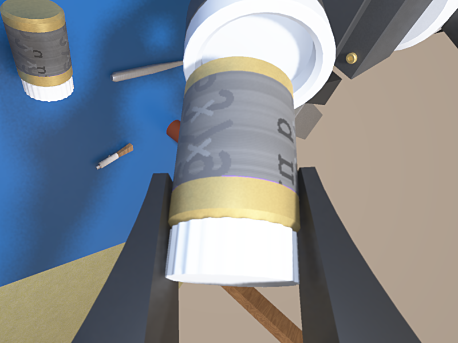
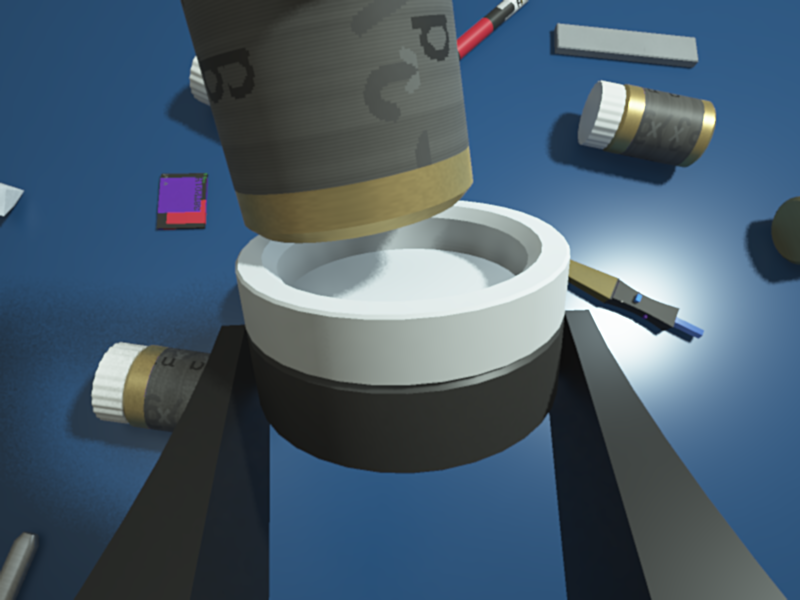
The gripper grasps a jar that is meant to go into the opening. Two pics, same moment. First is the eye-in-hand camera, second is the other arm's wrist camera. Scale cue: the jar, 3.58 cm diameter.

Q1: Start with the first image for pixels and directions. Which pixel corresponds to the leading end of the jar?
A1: x=238, y=90
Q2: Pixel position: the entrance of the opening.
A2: x=258, y=71
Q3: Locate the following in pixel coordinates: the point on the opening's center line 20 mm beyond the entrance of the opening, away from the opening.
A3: x=263, y=118
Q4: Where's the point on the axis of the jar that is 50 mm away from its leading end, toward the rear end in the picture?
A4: x=233, y=239
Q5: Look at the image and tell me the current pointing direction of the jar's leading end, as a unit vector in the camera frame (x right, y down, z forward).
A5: [0.05, -0.91, 0.41]
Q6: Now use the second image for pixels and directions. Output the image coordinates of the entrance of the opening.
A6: x=400, y=241
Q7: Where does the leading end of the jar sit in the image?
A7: x=361, y=209
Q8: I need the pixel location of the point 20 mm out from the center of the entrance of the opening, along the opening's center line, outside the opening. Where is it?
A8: x=394, y=103
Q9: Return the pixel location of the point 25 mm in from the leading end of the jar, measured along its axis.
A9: x=326, y=37
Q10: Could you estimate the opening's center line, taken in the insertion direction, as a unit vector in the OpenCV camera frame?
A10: [0.05, 0.90, 0.42]
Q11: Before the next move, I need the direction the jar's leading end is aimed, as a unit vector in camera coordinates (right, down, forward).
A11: [0.17, 0.91, 0.37]
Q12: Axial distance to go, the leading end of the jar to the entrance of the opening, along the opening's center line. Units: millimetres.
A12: 3.8 mm
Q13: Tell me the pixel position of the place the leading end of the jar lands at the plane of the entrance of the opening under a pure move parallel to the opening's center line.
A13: x=362, y=232
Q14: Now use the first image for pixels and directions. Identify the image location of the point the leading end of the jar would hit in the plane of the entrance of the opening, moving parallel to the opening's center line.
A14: x=238, y=82
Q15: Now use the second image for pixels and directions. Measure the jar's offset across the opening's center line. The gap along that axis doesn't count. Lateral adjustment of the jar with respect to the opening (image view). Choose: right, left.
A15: Right
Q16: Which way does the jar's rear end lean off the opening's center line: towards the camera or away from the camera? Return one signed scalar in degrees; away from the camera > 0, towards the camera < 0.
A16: 3
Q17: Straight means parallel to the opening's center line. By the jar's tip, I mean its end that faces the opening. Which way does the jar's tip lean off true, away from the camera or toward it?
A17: Toward
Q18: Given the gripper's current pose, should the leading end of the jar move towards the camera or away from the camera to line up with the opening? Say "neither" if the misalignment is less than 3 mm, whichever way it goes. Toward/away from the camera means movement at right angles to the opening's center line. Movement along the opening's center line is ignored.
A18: Towards
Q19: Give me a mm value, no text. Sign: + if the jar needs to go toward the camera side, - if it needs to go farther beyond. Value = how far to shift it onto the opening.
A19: 5.6
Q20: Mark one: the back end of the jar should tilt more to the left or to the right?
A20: right
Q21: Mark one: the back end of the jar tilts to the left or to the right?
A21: left
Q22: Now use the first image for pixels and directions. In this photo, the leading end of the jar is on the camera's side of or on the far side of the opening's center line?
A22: Far side
